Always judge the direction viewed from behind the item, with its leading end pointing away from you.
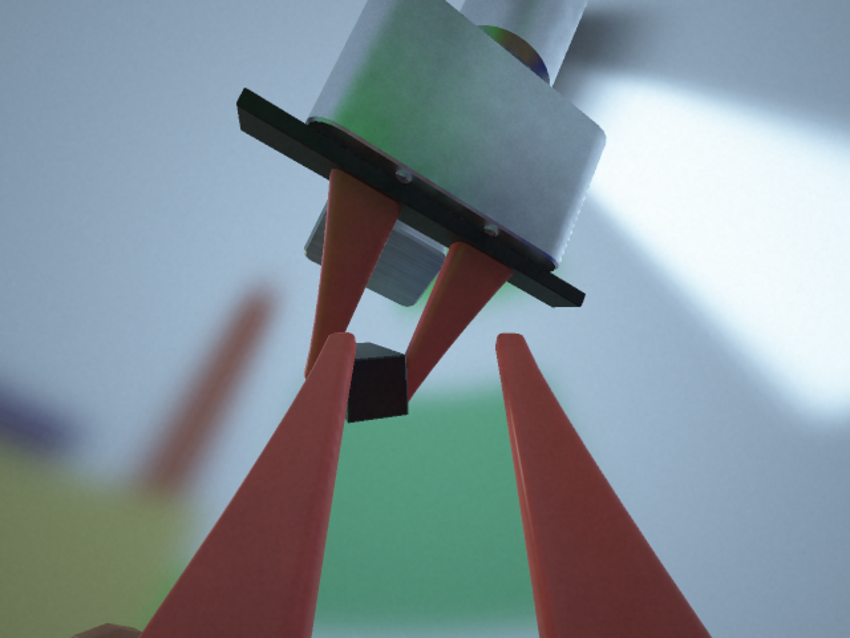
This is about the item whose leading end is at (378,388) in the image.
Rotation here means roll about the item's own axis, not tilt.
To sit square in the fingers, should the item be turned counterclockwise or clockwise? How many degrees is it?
27.2 degrees counterclockwise
